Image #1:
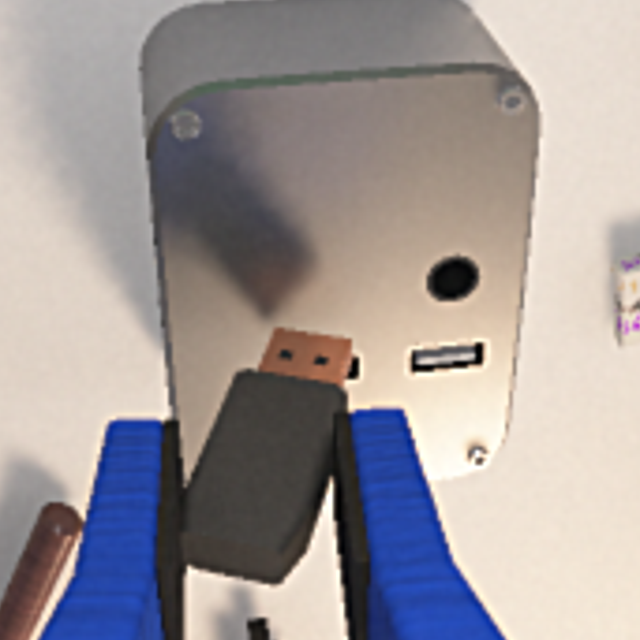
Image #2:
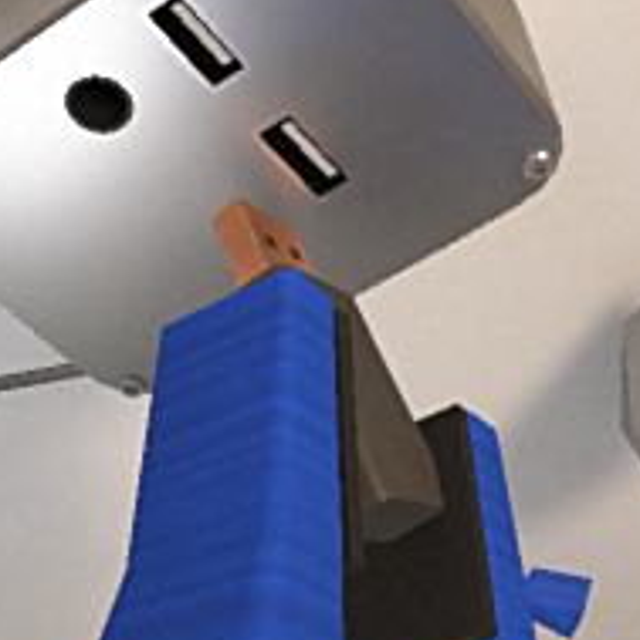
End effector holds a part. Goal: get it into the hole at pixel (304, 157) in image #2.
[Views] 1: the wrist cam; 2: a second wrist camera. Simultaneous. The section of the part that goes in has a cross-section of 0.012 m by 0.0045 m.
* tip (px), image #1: (314, 342)
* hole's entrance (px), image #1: (320, 371)
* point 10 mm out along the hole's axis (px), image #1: (330, 411)
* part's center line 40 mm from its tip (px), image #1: (234, 550)
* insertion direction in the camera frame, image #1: [-0.11, -0.53, 0.84]
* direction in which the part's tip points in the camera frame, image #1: [0.29, -0.62, 0.72]
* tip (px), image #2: (253, 222)
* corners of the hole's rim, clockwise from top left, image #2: (257, 134), (288, 114), (349, 179), (318, 197)
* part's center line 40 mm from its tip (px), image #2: (382, 508)
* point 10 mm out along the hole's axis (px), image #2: (304, 208)
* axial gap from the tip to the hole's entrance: 4 mm
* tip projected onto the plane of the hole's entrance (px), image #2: (254, 199)
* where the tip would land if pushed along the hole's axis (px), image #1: (309, 325)
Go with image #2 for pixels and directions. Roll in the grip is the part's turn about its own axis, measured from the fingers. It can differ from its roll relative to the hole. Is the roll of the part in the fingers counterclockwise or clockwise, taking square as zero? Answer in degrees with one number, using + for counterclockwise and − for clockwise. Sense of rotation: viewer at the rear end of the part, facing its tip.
1.8
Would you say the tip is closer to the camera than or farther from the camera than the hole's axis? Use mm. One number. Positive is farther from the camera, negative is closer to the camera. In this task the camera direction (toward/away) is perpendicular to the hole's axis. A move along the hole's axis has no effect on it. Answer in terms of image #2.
7
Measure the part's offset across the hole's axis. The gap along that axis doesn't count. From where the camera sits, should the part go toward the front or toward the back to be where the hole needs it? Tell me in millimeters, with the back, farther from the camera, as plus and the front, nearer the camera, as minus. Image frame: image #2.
-7 mm
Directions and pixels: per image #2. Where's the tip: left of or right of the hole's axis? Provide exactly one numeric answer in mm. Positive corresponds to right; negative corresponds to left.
-6
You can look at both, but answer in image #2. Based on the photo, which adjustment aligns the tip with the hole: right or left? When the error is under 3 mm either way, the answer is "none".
right
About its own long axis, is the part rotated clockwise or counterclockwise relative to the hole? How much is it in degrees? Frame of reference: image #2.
counterclockwise, 1.1 deg
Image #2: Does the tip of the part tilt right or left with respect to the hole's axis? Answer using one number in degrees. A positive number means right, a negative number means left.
-20.3
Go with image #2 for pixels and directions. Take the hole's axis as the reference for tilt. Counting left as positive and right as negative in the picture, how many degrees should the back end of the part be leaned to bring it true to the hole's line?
20.3°
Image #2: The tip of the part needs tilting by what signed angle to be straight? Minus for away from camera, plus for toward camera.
-14.4°
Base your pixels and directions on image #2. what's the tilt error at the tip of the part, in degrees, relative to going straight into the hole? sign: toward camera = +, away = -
+14.4°
